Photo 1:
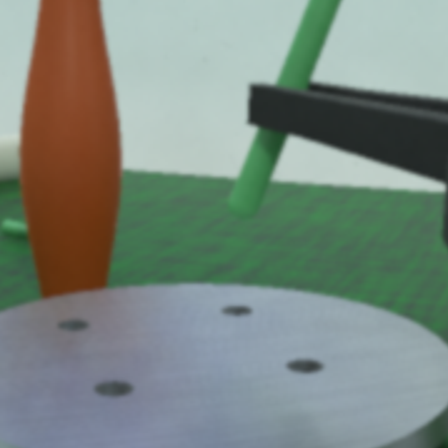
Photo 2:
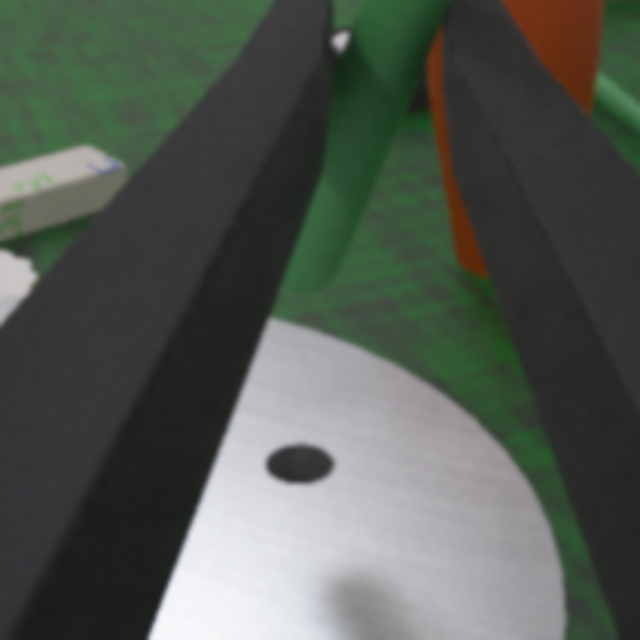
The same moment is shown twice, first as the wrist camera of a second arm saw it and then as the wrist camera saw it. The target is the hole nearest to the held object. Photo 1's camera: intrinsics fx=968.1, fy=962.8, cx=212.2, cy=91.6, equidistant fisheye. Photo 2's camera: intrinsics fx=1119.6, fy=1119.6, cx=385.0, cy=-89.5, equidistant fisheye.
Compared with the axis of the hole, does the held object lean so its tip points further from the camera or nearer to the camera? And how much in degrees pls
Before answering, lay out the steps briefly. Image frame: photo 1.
If it were straight, the held object would be seen about 78° from end-on
It's seen about 84° from end-on
Its back end leans 84 - 78 = 6° further from the camera, so its tip points nearer to the camera
Answer: nearer, 6°
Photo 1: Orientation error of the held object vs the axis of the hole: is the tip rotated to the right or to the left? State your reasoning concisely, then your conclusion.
Tip at (238, 219)
50 mm back along its center line: (314, 28)
If it were straight, that would be at (240, 13)
The difference has a component of 75.0 px to the right
At about 4.16 px/mm, that's 75.0 / 4.16 = 18.0 mm
Its back end leans asin(18.0 / 50) = 21° that way, so its tip points to the left
Answer: left
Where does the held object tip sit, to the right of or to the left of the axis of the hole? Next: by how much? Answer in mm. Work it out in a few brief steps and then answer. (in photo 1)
Tip at (238, 219), hole at (237, 310)
Gap along the axis ≈ 23.5 mm
Pushed straight in, it lands at (236, 310)
Its miss has a component of 0.3 px to the left
Scale that way ≈ 4.03 px/mm
Offset = 0.3 / 4.03 = 0.1 mm
Answer: left, 0.1 mm
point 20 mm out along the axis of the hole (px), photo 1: (238, 233)
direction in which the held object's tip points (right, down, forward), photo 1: [-0.37, 0.93, 0.00]
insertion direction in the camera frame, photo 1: [-0.01, 1.00, 0.08]
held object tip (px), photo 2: (292, 287)
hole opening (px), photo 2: (299, 464)
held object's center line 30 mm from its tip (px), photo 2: (386, 49)
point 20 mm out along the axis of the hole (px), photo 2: (294, 316)
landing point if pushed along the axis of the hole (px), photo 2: (299, 463)
